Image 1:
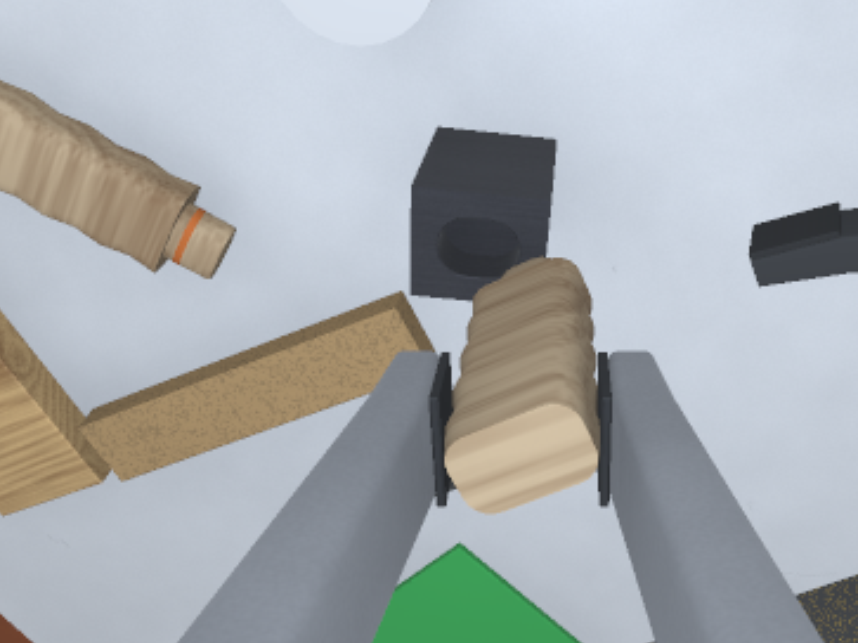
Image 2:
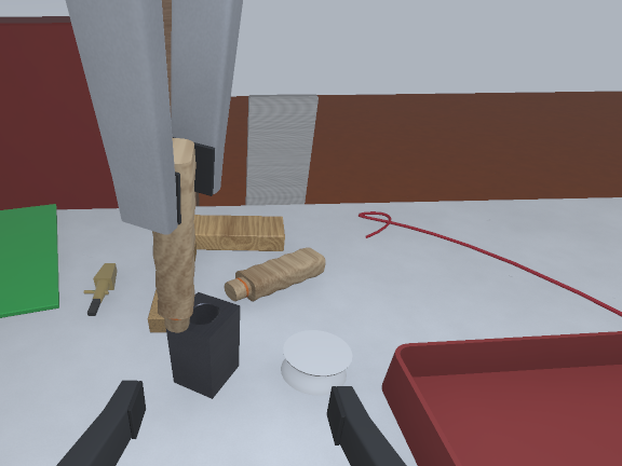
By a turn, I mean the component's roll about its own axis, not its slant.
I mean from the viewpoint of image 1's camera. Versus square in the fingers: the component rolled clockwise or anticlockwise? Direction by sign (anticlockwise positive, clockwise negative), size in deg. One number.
24
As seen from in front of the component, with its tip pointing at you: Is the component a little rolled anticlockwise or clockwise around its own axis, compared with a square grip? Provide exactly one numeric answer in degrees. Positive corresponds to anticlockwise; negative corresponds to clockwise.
-24
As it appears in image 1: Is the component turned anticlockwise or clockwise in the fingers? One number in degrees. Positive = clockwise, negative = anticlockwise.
-24
